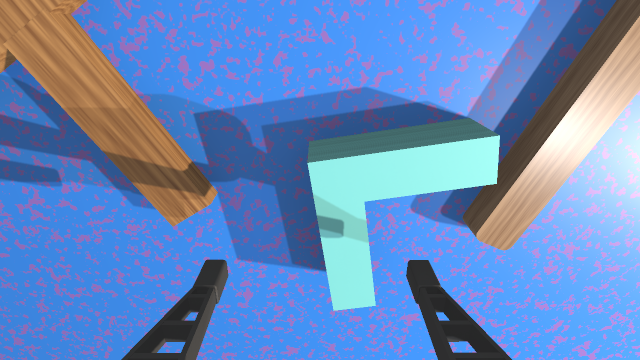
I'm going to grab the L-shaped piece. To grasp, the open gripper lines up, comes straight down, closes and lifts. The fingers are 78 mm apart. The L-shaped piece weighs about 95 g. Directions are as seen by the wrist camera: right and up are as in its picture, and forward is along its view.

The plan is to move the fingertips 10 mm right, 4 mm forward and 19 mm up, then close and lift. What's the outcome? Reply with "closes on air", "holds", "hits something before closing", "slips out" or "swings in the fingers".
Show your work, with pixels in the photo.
Open fingertips: (253, 223) and (427, 223)
Their height above the table: 39 mm
Way in: clear.
Between the pads: nothing. They close 8 mm short of it.
Answer: closes on air

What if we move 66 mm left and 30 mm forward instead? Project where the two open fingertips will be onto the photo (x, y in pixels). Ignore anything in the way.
(117, 253) and (266, 253)
